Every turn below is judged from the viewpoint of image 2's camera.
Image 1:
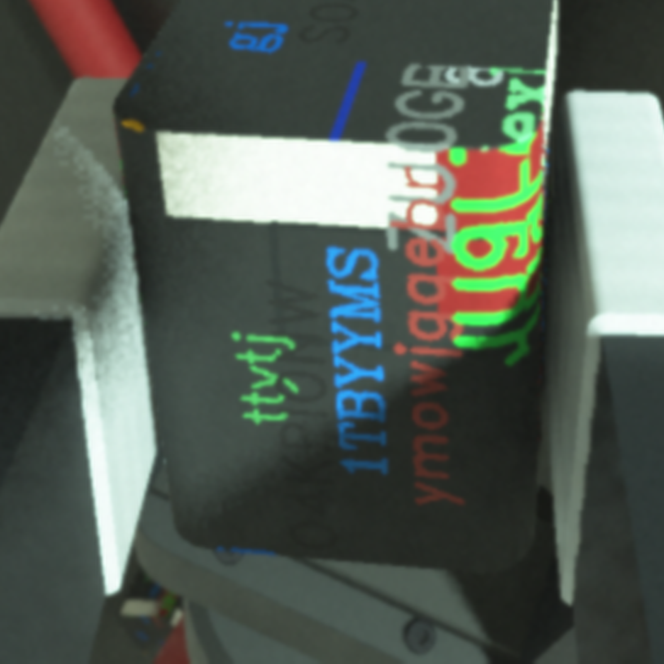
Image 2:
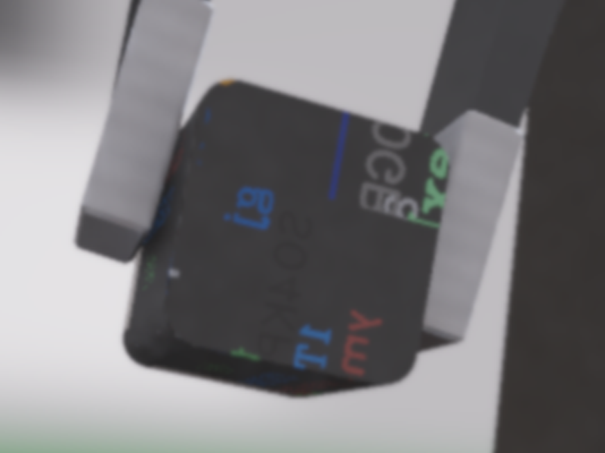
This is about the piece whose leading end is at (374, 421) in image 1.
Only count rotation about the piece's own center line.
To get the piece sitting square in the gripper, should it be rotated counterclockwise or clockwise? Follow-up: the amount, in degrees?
Clockwise, 6 degrees

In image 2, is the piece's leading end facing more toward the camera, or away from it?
Toward
